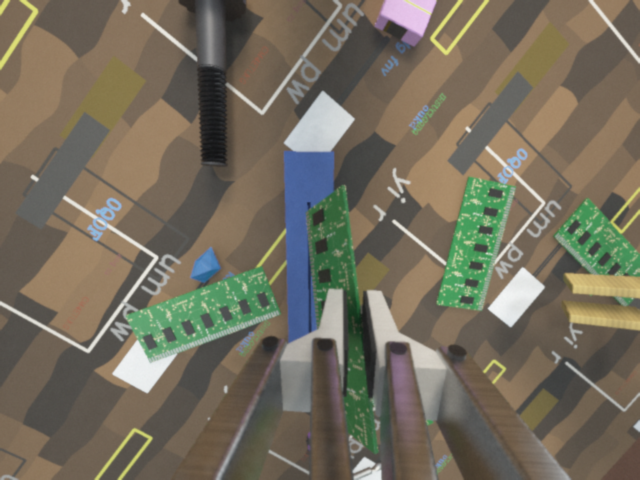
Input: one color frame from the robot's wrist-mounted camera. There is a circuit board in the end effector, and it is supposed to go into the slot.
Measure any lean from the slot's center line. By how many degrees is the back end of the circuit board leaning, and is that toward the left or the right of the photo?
24°, toward the right.
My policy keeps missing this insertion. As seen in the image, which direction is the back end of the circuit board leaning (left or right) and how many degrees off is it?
Right, 24 degrees
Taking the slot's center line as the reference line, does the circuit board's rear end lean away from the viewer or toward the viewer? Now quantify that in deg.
toward, 16 degrees
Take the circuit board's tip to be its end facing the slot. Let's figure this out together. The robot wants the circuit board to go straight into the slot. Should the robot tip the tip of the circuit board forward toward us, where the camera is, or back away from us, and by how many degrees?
Forward toward us, 16 degrees.
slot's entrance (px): (309, 273)
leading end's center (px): (315, 307)
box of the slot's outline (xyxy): [307, 204, 311, 337]
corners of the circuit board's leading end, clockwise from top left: (305, 216), (308, 217), (327, 407), (324, 408)
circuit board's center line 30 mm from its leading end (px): (346, 308)
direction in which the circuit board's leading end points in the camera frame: [-0.43, 0.20, 0.88]
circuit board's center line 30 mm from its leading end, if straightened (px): (323, 337)
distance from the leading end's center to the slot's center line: 1.5 mm
